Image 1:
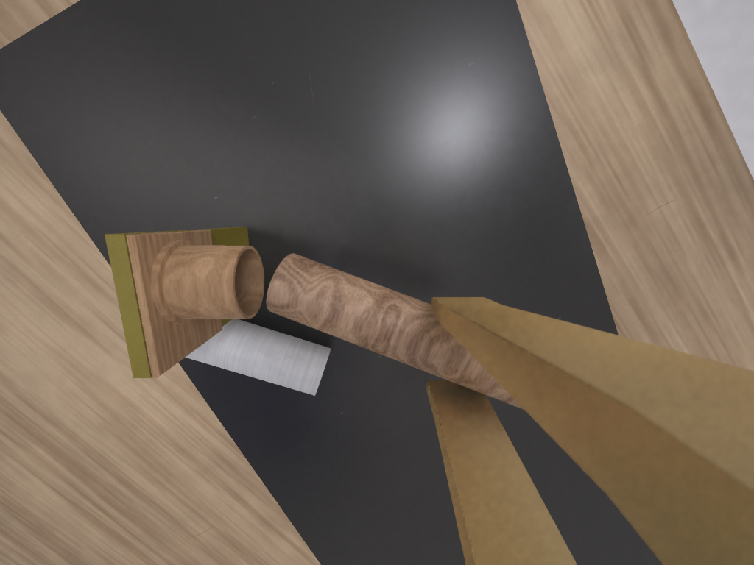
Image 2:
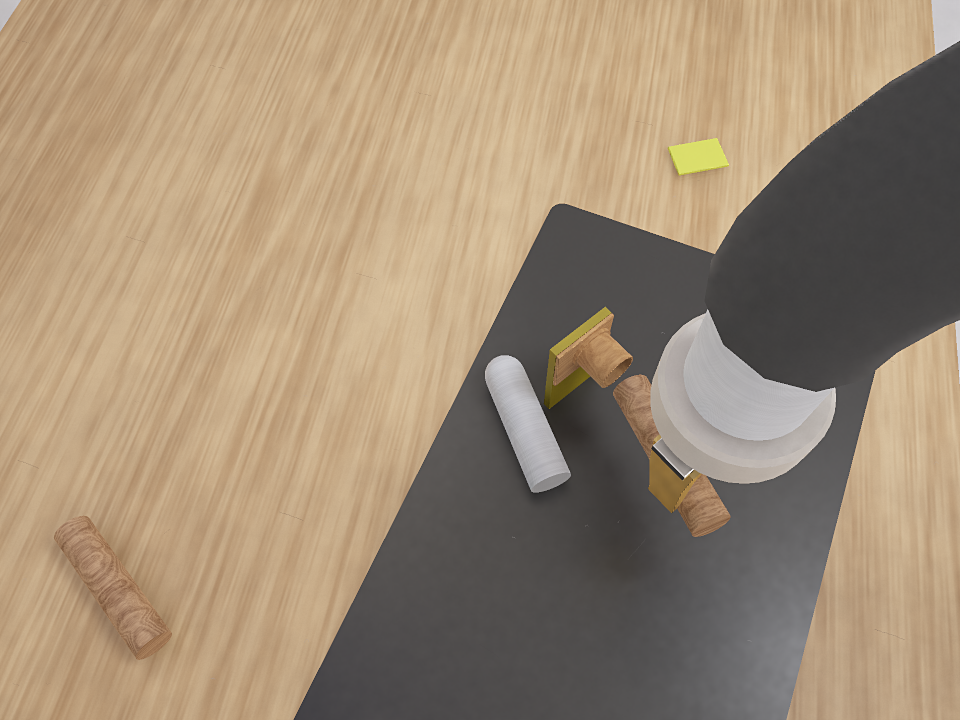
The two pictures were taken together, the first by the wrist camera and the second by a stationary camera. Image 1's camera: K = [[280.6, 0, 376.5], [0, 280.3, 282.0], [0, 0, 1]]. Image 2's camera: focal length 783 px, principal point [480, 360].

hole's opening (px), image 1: [250, 282]
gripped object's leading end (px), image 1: [283, 282]
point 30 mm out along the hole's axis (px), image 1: [324, 282]
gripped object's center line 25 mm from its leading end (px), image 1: [339, 303]
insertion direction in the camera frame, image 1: [-1.00, 0.00, -0.02]
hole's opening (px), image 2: [617, 372]
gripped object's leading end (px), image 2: [630, 386]
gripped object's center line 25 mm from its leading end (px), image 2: [647, 415]
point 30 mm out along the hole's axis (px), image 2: [648, 403]
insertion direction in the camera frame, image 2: [-0.64, -0.68, 0.36]
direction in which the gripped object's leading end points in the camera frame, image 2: [-0.35, -0.76, 0.56]
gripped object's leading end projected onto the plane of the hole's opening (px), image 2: [616, 373]
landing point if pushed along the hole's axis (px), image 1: [252, 282]
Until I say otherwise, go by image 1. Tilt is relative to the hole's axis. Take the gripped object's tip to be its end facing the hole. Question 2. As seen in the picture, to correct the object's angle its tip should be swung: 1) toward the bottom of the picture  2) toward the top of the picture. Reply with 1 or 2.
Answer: 1
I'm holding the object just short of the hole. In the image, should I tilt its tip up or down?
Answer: Down
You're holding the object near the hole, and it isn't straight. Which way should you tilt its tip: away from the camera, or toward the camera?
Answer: toward
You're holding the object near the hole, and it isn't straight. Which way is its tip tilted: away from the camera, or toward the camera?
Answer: away
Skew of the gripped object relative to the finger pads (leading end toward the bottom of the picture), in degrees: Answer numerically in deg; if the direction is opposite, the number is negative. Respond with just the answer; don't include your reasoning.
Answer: -18
